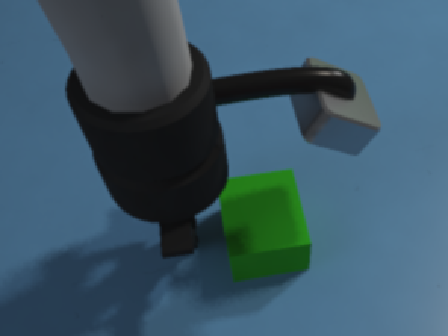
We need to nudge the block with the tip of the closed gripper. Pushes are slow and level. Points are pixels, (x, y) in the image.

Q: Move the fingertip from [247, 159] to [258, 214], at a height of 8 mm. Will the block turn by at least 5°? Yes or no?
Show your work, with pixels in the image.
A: In the image, it goes mostly down.
The center of mass is at [263, 224]. Projected to the push's height, it's at [263, 232].
The push's line passes through the center of mass.
Pushing down, through the center of mass, slides it with almost no turn.
Answer: No
